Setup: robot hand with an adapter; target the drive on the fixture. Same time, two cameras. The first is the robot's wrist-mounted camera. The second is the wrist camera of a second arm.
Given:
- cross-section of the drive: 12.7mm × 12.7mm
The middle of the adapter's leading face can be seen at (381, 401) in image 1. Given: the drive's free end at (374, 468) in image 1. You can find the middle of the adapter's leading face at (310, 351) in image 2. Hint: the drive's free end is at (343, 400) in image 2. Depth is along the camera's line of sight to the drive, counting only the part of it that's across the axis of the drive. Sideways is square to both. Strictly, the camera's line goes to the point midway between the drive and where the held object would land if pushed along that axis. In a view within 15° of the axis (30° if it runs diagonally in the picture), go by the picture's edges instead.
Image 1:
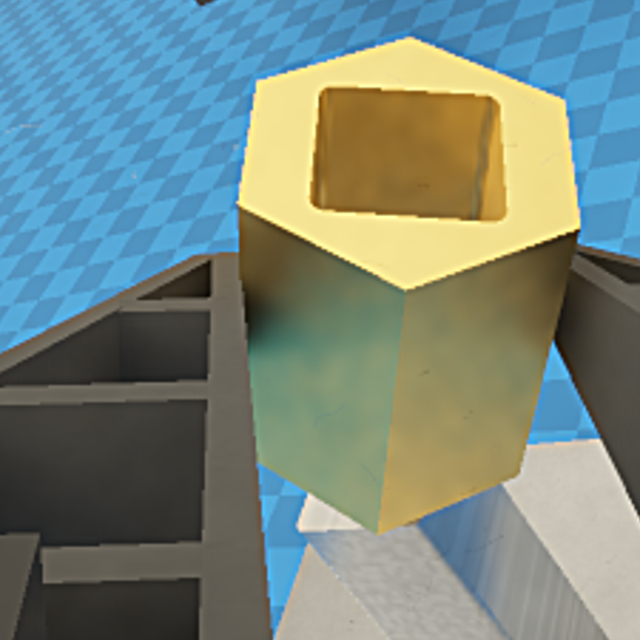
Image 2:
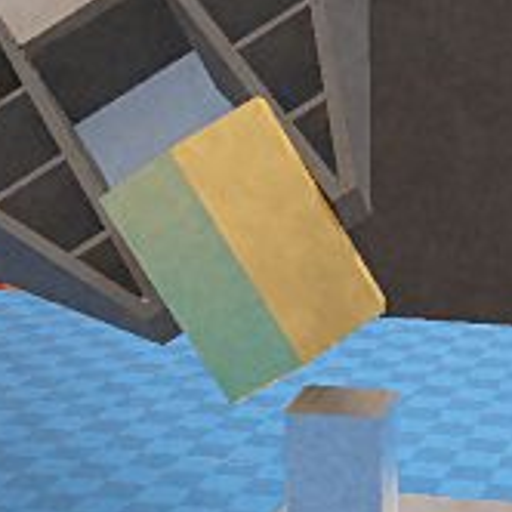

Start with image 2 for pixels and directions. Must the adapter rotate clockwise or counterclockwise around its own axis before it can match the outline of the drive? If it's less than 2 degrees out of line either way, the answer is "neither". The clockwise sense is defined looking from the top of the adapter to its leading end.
clockwise
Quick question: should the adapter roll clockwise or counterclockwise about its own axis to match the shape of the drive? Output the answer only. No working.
clockwise
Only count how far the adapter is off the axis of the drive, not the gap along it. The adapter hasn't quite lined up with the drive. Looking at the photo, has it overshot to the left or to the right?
It has overshot to the left.
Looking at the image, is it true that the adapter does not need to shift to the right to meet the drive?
No
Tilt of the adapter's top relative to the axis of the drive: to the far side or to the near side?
far side
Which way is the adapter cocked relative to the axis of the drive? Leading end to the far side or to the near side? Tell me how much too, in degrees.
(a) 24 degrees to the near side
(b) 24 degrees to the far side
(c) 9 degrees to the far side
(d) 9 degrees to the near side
d
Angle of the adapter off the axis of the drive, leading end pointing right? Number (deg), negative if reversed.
32
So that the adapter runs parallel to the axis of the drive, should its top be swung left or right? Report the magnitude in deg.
32 degrees right
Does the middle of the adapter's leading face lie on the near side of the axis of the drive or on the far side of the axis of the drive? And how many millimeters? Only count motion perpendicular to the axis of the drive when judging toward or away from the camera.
0.6 mm to the near side
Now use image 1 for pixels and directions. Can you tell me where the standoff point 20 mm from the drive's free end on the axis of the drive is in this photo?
(258, 314)
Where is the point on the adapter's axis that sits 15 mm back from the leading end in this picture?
(393, 285)
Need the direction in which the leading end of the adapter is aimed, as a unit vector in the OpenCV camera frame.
[0.00, 0.74, 0.68]
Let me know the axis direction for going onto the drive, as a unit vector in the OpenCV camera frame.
[0.51, 0.74, 0.44]
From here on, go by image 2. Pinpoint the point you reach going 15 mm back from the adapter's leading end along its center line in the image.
(246, 248)
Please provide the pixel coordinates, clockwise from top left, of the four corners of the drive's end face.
(307, 384), (400, 390), (381, 418), (283, 411)
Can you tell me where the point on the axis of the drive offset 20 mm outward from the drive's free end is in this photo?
(343, 245)
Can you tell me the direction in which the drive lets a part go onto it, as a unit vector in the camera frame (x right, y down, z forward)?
[-0.01, 0.92, 0.40]
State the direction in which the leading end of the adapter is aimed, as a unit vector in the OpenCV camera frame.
[0.52, 0.82, 0.25]
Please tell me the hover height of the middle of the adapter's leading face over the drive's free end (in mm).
6.7
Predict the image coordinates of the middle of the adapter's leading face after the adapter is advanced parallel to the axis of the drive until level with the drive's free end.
(310, 402)
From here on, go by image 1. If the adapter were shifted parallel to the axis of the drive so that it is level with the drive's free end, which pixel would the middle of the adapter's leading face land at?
(417, 450)
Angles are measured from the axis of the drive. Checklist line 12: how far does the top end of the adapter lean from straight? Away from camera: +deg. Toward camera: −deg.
-24°
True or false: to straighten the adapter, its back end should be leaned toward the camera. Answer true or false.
false
